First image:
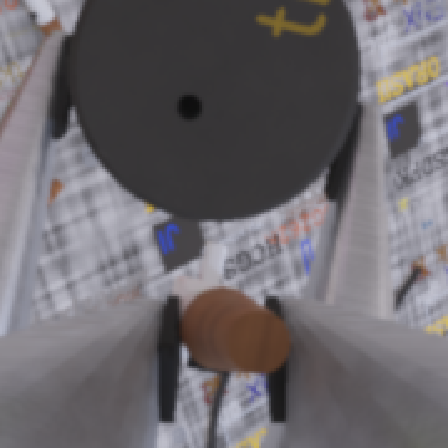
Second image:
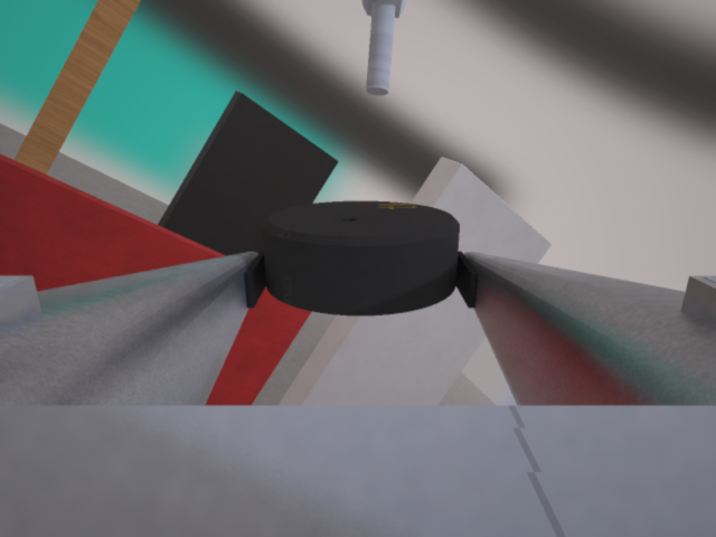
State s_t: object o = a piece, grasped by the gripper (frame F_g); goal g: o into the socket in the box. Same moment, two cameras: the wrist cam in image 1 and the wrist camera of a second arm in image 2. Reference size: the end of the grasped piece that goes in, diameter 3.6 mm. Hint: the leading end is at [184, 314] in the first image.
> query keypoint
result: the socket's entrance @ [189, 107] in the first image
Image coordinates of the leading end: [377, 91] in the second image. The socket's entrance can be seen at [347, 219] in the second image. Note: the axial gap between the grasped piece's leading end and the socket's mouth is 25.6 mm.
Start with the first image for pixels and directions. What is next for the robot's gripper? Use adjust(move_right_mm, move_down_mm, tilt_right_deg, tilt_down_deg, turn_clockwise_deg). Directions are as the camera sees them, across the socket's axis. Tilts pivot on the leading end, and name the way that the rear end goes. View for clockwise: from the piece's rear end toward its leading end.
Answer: adjust(0.2, -26.4, -8, 15, 0)
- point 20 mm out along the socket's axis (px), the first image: [184, 121]
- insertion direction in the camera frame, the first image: [-0.01, -0.33, 0.94]
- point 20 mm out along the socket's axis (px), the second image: [346, 127]
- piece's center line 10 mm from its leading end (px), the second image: [382, 27]
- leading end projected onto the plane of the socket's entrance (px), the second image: [375, 249]
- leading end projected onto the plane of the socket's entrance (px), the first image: [190, 269]
